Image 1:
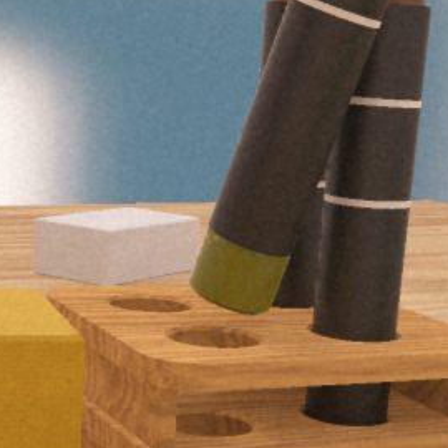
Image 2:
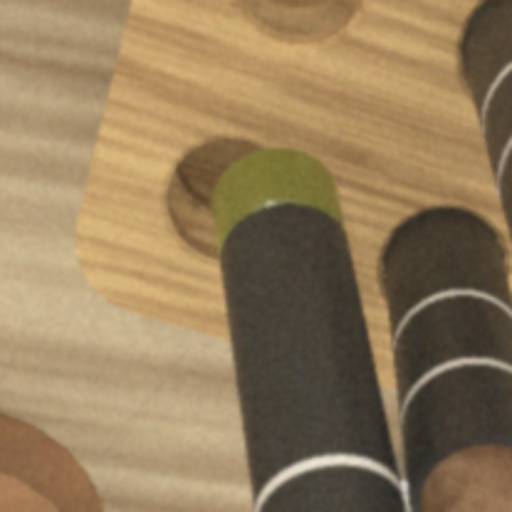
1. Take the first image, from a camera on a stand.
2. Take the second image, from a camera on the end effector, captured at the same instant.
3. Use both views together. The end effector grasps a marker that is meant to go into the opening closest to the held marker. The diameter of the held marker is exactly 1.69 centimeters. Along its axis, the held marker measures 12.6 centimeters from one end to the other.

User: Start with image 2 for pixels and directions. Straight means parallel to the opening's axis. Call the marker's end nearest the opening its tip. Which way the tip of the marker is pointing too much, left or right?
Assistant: It points too much to the left.
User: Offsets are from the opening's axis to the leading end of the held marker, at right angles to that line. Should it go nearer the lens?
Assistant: No
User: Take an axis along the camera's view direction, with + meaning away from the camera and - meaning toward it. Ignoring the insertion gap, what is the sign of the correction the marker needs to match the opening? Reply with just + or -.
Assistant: +
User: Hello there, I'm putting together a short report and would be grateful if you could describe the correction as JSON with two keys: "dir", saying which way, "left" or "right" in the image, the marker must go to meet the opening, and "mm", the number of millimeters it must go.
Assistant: {"dir": "left", "mm": 5.9}
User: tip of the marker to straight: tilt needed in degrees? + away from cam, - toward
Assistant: +15°
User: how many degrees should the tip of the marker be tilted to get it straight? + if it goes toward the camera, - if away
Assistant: -15°
